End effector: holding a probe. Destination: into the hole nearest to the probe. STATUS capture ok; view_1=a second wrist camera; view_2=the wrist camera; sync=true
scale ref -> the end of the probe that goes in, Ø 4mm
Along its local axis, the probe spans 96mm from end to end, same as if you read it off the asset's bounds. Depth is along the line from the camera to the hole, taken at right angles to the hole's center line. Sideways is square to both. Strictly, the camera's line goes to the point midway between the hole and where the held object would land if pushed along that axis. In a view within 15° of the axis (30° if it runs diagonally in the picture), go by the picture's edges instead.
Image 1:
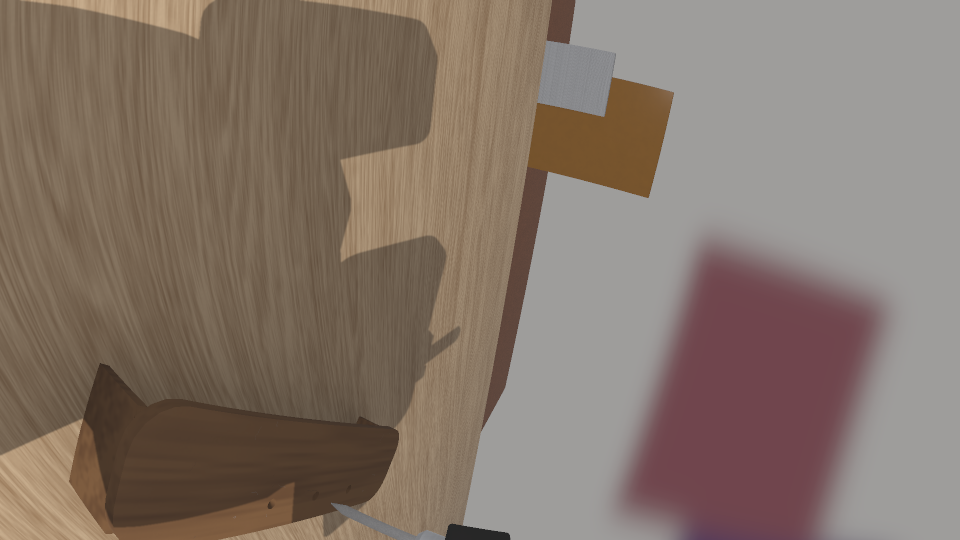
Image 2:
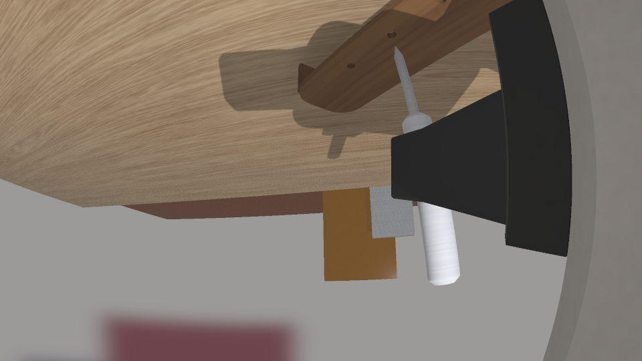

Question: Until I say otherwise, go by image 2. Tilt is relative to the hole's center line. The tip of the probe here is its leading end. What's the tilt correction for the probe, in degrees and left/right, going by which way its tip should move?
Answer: 4° right
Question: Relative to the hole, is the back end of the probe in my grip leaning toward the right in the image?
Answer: Yes
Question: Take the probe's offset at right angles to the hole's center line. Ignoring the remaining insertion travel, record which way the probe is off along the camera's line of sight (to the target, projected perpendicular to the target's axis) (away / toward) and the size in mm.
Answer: Away, 0.7 mm
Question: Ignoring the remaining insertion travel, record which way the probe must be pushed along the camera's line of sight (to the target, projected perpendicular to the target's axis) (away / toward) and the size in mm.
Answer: Toward, 0.7 mm
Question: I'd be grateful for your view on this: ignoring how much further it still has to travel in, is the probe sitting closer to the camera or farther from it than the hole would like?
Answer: farther
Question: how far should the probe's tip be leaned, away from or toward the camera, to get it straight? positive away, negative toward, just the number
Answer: +3°
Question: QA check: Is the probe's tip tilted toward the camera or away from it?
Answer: The tip is tilted 3° toward the camera.
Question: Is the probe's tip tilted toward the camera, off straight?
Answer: Yes.
